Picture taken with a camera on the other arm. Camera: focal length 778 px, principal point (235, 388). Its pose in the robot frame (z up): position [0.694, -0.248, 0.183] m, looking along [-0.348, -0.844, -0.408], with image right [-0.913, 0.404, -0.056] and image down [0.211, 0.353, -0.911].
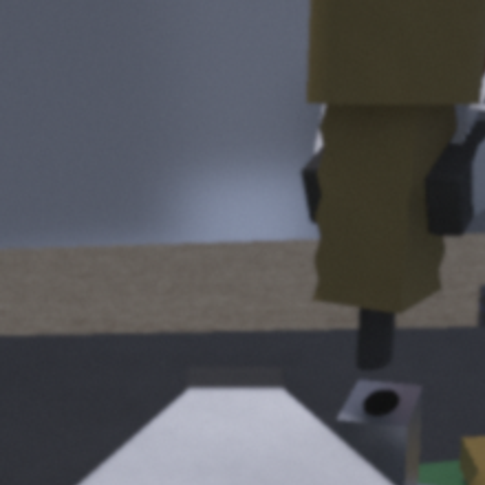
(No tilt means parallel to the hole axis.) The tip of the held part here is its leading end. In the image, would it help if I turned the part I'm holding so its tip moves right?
Yes
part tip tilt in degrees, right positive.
-2.8
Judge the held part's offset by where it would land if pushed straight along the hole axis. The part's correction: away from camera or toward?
Toward the camera.
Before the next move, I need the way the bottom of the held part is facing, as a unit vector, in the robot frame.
[0.08, 0.03, -1.00]
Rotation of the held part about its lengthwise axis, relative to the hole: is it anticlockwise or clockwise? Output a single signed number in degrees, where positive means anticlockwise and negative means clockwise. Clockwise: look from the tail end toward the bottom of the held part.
-11.3
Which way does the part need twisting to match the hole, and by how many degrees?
Counterclockwise, 11.3°
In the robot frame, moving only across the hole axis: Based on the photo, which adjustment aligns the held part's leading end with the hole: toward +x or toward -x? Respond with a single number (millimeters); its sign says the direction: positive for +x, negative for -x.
2.8
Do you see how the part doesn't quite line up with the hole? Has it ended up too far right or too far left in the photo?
It's ended up too far left.
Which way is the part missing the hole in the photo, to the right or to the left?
It's missing it to the left.
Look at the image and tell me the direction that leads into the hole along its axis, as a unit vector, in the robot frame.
[0.00, 0.00, -1.00]
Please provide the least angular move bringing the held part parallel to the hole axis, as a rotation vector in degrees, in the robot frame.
[-2, 5, 0]
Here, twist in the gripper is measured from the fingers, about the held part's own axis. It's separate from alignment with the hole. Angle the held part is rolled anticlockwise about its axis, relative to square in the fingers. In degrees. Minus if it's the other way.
0.0
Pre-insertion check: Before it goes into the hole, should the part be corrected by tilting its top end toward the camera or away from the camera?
Its top end should be tilted 4.1° toward the camera.
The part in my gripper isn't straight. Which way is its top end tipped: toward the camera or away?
Away from the camera.
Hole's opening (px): (381, 402)
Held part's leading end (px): (374, 362)
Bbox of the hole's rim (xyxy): [363, 389, 399, 415]
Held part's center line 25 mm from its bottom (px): (384, 223)
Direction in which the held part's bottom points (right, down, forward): [0.00, 0.94, 0.35]
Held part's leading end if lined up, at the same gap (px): (381, 377)
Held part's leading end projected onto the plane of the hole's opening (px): (373, 385)
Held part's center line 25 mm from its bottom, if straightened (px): (376, 225)
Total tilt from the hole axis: 5.0 degrees
